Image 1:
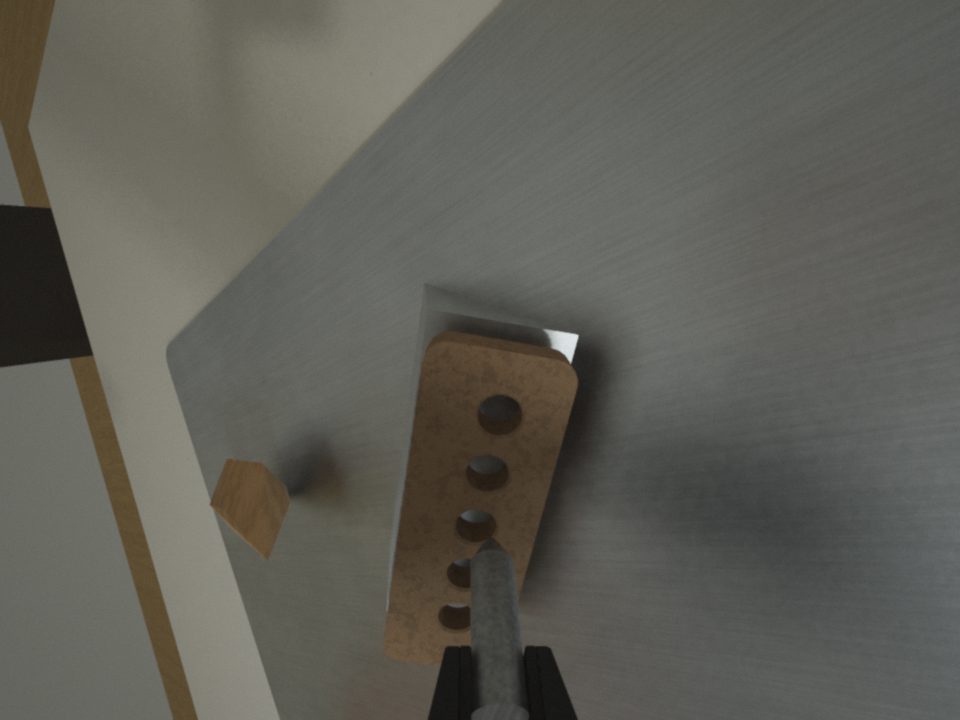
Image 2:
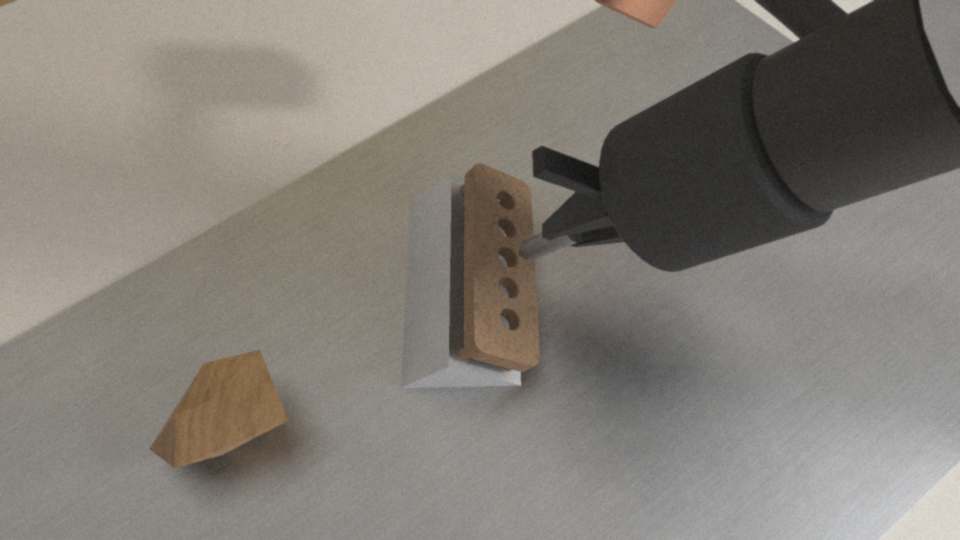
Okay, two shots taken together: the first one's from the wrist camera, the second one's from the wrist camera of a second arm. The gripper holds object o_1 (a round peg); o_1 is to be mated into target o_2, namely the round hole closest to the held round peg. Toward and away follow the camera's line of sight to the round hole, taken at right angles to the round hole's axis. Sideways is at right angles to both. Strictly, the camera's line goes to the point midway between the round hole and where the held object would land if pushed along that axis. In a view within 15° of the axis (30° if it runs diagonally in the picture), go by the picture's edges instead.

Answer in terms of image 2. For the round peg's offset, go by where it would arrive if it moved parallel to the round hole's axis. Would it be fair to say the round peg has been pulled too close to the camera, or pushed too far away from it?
pushed
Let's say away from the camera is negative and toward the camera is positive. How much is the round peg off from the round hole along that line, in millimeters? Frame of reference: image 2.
-3 mm
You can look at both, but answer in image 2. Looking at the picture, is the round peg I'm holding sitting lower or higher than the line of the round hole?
lower
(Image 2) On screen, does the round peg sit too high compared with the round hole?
No
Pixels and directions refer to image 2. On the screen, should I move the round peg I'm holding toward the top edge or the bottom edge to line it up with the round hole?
top
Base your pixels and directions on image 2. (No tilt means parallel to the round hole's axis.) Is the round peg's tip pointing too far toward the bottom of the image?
No
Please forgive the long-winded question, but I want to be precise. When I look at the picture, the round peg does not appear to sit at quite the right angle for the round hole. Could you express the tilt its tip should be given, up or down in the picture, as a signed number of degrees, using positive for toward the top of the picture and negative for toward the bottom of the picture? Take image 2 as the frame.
-9°
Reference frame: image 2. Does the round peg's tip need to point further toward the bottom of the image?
Yes
